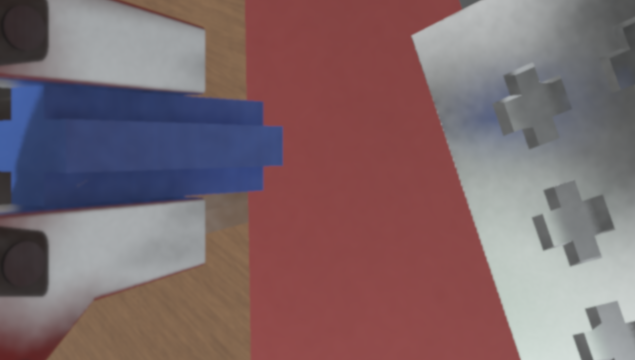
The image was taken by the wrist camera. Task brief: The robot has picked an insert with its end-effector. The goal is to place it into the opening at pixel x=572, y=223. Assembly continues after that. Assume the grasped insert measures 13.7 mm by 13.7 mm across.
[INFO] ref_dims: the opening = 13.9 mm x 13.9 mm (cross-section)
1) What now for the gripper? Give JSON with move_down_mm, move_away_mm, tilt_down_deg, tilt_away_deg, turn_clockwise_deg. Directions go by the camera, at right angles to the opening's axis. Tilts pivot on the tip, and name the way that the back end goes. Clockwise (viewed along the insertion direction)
{"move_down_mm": 24.1, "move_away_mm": -33.2, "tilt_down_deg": 4, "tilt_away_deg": 4, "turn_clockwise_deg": -19}
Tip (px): (248, 146)
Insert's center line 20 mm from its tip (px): (146, 146)
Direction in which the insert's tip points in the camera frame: [0.50, 0.00, 0.87]
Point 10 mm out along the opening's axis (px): (548, 233)
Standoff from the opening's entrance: 38 mm
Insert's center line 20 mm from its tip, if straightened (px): (141, 158)
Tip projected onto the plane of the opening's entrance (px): (387, 129)
